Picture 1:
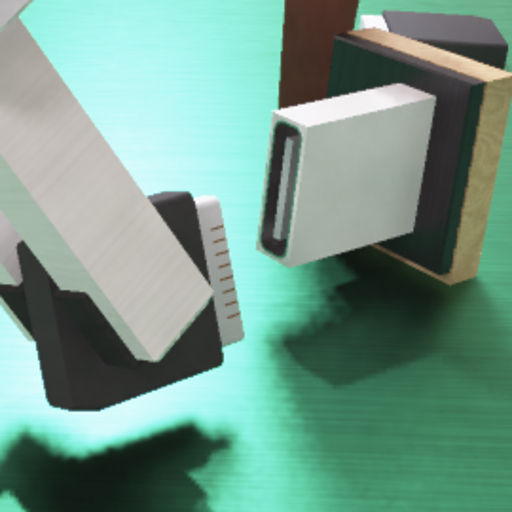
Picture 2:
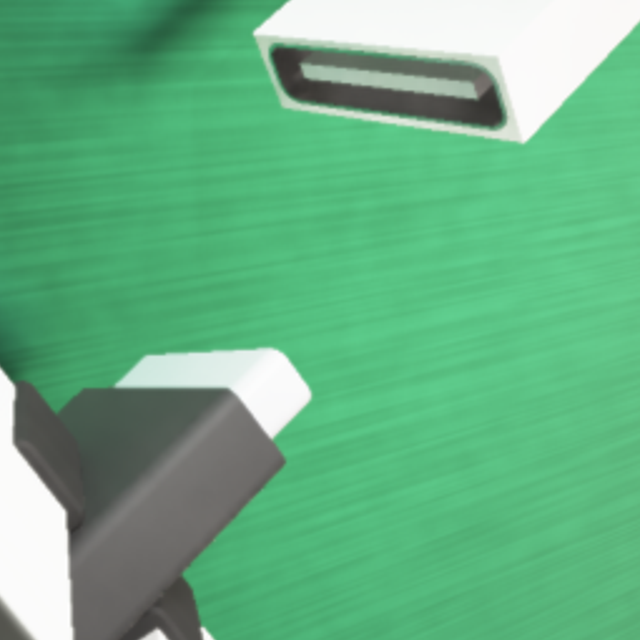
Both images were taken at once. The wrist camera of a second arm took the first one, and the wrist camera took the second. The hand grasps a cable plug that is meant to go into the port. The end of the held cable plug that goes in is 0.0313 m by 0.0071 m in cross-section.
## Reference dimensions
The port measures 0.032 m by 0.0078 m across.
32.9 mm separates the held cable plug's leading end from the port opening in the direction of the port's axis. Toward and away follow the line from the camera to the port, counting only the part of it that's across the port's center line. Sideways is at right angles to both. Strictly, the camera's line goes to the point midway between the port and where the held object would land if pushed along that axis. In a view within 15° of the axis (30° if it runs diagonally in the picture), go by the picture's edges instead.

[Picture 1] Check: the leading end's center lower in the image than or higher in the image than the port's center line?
lower

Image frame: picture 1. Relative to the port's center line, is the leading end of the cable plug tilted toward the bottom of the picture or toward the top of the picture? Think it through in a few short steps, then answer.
Leading end at (222, 268)
30 mm back along its center line: (109, 305)
If it were straight, that would be at (108, 300)
The difference has a component of 4.6 px toward the bottom of the picture
At about 5.02 px/mm, that's 4.6 / 5.02 = 0.9 mm
Its rear end leans asin(0.9 / 30) = 2° that way, so its leading end points toward the top of the picture
=> up

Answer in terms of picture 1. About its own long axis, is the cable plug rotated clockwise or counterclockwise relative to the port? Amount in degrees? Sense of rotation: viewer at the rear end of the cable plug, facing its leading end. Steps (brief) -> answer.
Across its leading end, its midline runs from (208, 196) to (235, 340)
Matched to the port, that would run from (228, 201) to (216, 332)
So it's rolled about 22° counterclockwise
=> counterclockwise, 22 deg

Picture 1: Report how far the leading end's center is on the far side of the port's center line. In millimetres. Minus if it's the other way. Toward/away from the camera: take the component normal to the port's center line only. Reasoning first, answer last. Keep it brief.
Picture 1: leading end at (222, 268), port at (280, 190)
Picture 2: leading end at (222, 375), port at (379, 84)
Let g be the gap along the axis, d the offset away from picture 1's camera, and s the offset downward in picture 1
s ≈ 13.1 mm
In picture 1 it looks 15.7 mm out along the axis: 0.74 g + 0.67 d - 0.02 s = 15.7
In picture 2 it looks 11.4 mm across the axis (down is positive): -1.0 d - 0.08 s = 11.4
Solving: g = 32.8 mm, d = -12.4 mm
=> -12.4
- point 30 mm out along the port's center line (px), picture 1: (179, 216)
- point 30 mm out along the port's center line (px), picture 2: (210, 246)
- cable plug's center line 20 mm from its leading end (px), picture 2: (100, 495)
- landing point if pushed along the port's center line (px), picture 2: (393, 200)
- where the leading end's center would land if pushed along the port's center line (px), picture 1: (335, 236)
